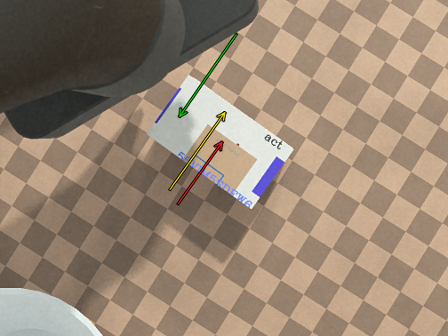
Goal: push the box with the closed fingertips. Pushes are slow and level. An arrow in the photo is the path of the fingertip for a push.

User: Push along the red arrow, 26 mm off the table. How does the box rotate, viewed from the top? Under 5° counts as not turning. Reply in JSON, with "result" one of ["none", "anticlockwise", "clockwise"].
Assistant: {"result": "none"}
